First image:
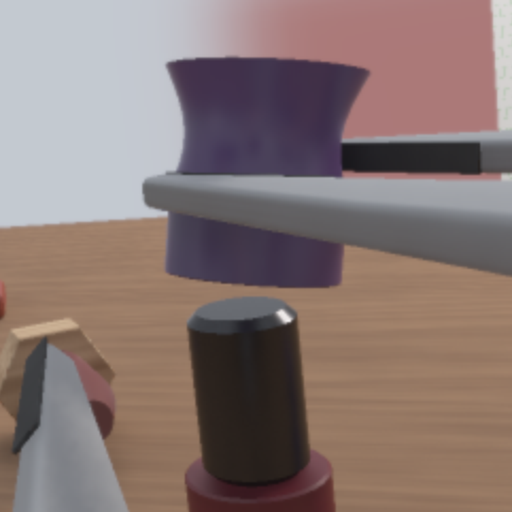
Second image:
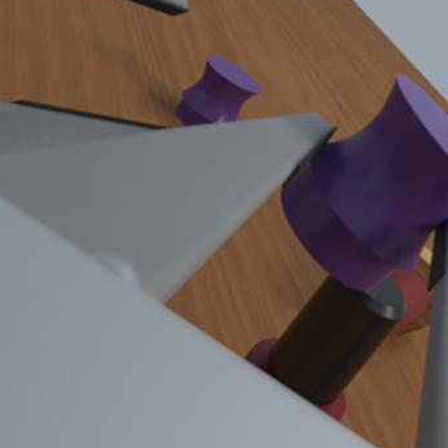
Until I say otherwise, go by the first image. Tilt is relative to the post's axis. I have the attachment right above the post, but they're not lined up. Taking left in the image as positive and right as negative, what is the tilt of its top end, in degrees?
-9.8°
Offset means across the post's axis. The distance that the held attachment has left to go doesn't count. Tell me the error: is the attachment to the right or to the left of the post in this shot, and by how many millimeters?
To the right, 2.6 millimeters
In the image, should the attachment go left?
Yes
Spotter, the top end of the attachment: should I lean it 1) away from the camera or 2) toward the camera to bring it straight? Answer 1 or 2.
2
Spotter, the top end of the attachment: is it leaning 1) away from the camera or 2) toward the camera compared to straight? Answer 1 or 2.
1
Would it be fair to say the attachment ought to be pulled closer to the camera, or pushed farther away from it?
pushed
